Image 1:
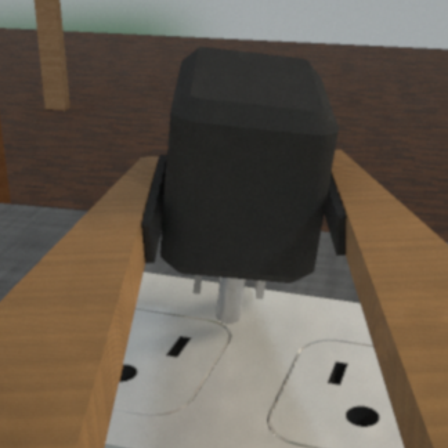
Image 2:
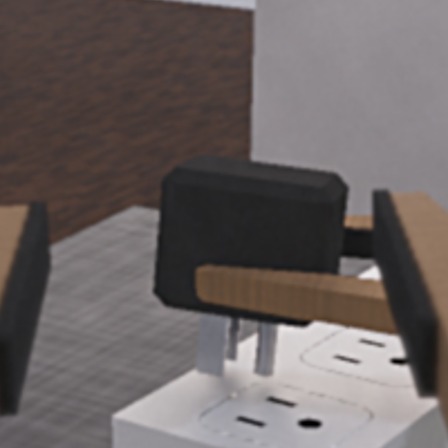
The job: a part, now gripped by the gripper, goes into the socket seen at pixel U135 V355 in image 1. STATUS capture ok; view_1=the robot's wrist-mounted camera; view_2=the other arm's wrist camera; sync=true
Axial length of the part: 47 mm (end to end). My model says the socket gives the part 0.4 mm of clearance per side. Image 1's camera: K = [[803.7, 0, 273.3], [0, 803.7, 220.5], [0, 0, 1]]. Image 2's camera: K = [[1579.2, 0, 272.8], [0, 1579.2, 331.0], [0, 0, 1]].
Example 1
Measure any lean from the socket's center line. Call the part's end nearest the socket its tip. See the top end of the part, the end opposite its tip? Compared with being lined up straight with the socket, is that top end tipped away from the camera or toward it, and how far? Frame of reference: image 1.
Toward the camera, 3 degrees.
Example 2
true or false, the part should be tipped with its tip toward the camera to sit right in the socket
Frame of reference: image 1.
true
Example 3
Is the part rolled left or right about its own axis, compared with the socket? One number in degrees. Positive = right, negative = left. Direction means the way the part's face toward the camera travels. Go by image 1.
19
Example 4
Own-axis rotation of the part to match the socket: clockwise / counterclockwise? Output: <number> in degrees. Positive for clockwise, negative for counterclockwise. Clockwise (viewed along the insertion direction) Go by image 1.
19
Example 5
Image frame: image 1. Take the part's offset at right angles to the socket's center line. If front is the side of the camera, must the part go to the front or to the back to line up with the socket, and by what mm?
To the front, 13.7 mm.
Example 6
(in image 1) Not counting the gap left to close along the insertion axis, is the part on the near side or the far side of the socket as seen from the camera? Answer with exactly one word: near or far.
far
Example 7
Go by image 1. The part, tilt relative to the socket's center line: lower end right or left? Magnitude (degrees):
left, 6°
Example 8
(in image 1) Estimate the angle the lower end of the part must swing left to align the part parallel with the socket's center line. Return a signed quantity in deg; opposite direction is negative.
-6
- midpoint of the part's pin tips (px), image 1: (227, 302)
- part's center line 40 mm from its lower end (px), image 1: (251, 111)
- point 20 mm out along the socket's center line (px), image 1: (129, 256)
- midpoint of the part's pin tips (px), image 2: (238, 370)
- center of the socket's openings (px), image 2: (286, 417)
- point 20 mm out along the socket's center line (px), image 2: (289, 331)
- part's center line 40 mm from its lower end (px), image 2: (255, 198)
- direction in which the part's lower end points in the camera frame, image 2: [-0.10, 0.96, 0.27]
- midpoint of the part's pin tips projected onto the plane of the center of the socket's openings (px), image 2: (238, 380)
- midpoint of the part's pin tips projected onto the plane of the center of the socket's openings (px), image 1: (228, 313)
